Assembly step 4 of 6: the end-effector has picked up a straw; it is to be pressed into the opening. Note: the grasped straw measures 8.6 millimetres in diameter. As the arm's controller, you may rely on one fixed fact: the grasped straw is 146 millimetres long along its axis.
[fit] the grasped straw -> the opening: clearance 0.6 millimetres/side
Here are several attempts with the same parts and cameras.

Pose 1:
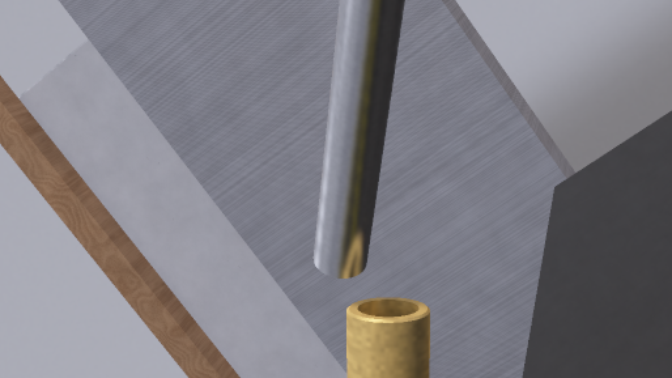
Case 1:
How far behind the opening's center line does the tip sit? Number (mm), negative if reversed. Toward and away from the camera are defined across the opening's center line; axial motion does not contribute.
1.8

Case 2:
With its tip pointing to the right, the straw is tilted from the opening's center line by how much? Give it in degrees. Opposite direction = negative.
-6

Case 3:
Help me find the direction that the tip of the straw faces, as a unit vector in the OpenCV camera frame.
[-0.12, 0.71, 0.70]

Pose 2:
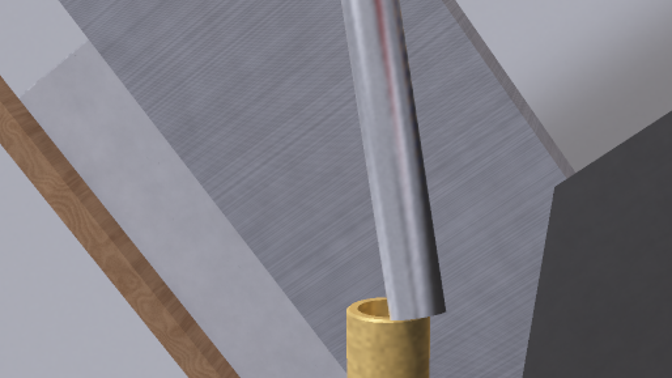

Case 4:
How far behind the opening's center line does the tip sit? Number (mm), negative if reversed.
-10.2

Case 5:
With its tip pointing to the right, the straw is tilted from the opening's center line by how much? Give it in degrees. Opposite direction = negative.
9

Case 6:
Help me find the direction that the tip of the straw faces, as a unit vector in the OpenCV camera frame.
[0.15, 0.99, 0.07]

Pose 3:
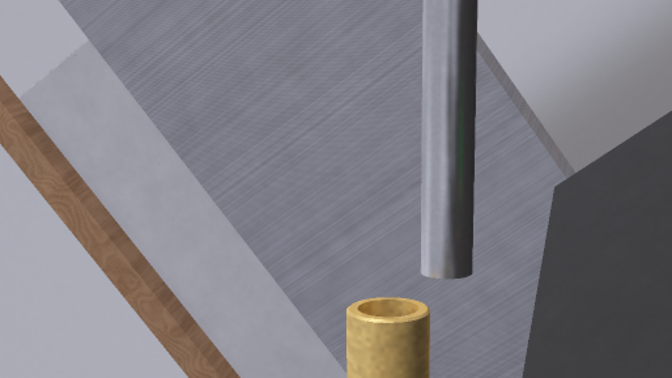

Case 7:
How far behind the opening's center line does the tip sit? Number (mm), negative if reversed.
8.6

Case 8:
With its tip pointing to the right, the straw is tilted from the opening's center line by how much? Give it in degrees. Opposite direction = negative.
0

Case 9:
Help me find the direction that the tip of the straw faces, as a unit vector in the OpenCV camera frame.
[0.00, 0.96, 0.27]

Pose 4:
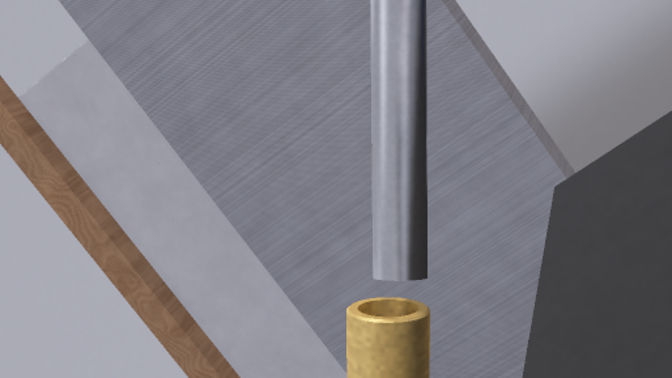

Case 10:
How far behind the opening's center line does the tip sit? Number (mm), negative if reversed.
-2.0

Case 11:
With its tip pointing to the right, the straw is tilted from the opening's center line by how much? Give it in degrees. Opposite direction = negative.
0

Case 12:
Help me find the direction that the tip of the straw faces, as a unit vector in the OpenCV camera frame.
[0.01, 0.99, 0.13]

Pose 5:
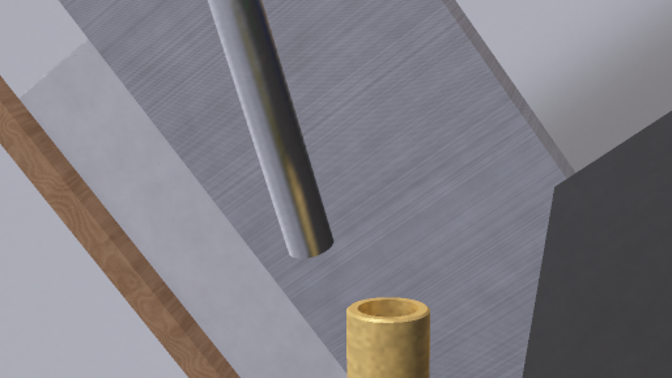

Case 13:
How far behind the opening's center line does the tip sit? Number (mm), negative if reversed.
30.3

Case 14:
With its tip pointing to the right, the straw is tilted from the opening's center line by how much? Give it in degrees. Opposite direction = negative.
14

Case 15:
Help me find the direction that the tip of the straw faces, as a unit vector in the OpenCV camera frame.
[0.23, 0.83, 0.51]

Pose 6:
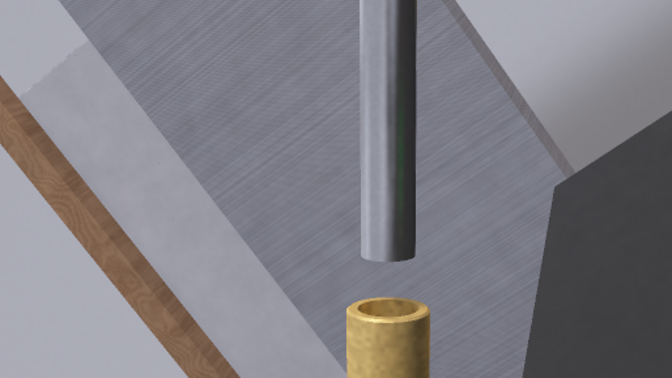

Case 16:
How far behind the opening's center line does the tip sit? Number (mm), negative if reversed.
0.0

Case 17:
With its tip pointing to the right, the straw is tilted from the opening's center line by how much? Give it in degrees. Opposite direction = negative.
0

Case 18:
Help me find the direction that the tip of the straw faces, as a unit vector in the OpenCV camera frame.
[0.00, 0.96, 0.27]

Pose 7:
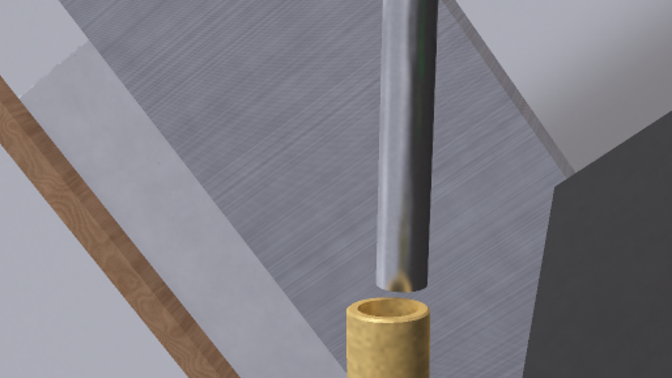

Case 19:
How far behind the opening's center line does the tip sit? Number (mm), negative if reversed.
8.6

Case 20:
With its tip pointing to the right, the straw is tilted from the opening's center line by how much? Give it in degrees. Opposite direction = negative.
-2

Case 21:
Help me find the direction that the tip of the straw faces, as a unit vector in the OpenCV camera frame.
[-0.03, 0.94, 0.33]
